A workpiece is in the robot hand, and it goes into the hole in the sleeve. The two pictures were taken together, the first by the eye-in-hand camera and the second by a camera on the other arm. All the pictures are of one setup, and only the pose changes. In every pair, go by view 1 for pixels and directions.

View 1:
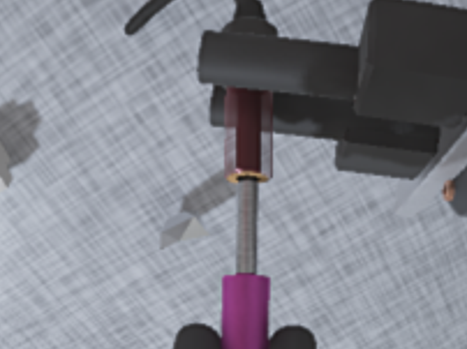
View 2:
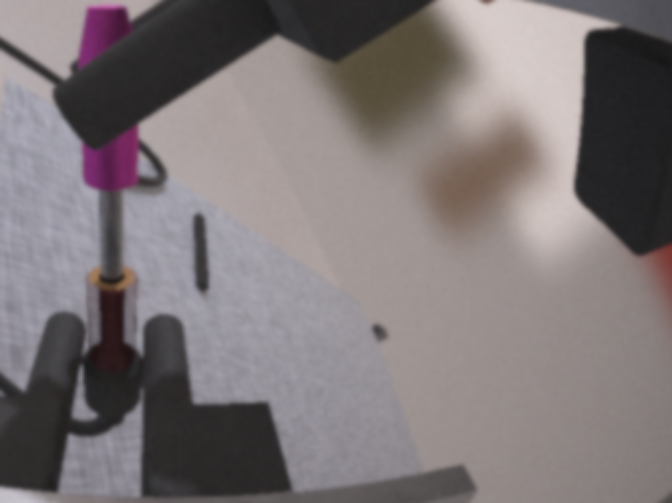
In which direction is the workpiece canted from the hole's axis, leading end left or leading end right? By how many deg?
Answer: 0°

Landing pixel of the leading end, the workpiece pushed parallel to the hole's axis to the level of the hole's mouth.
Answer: (248, 178)

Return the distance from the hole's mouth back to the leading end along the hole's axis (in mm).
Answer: 0.4

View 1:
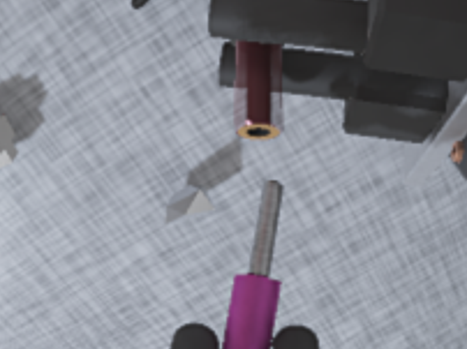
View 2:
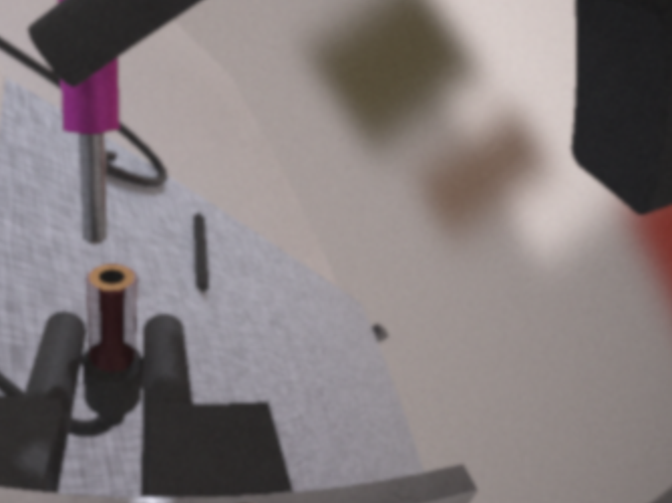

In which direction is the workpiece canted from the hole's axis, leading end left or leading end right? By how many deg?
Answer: 8° right

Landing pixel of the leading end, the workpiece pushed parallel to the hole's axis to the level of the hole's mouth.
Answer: (273, 137)

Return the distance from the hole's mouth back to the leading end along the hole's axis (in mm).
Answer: 8.9

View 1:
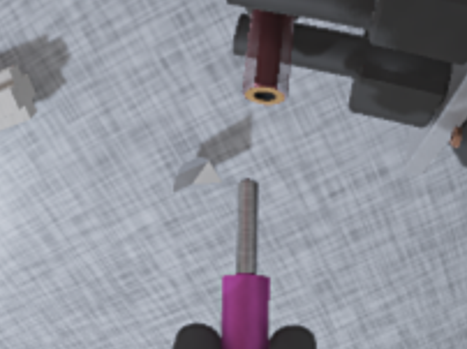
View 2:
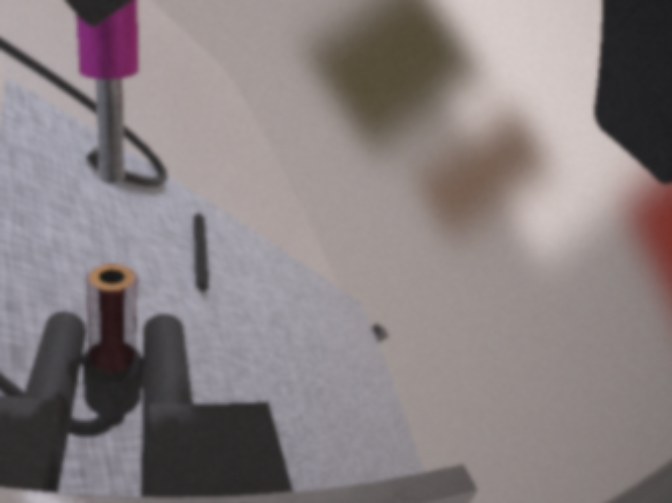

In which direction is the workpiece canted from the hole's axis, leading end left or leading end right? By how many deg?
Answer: 5° left

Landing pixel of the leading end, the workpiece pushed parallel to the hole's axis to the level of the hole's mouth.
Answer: (257, 95)

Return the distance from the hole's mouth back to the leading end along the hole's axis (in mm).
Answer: 17.6

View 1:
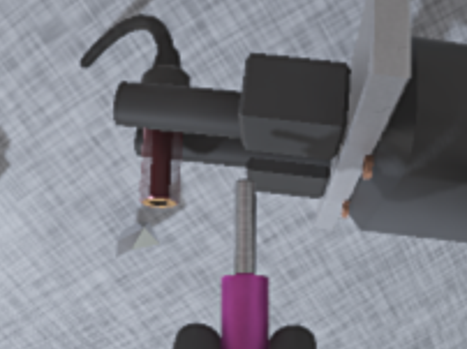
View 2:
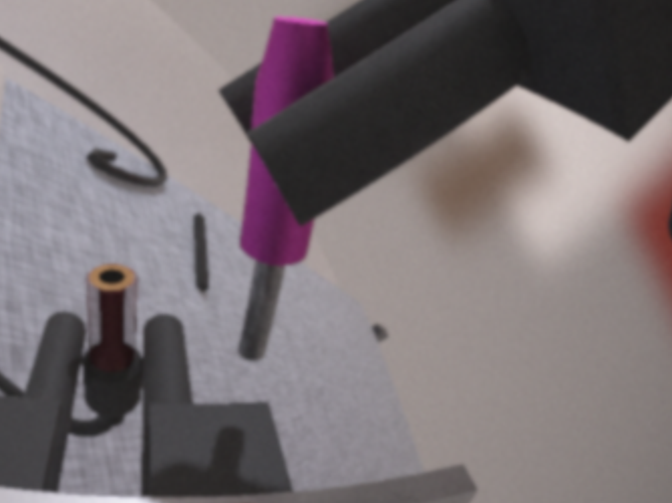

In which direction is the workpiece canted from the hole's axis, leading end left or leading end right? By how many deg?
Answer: 1° left

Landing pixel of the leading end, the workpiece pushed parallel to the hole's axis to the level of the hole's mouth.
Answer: (245, 175)

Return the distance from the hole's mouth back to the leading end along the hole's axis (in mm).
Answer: 1.1
